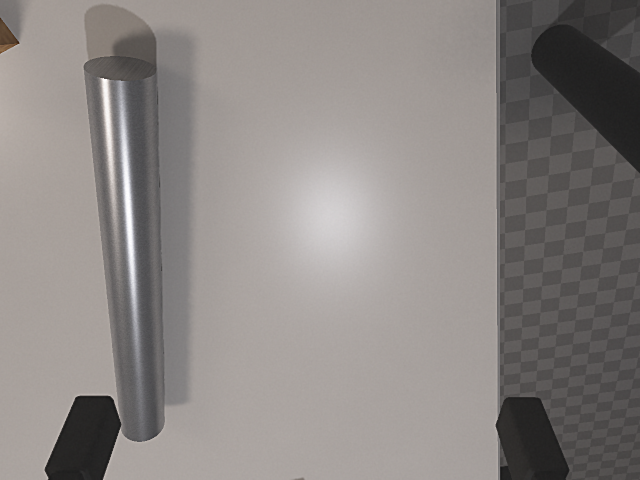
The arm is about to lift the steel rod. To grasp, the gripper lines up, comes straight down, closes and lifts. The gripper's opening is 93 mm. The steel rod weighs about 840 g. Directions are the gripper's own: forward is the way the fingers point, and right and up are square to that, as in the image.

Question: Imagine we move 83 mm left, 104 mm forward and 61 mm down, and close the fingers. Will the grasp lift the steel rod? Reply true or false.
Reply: false

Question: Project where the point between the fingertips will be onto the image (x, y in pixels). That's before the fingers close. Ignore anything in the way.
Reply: (131, 302)

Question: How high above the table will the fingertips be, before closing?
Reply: 25 mm
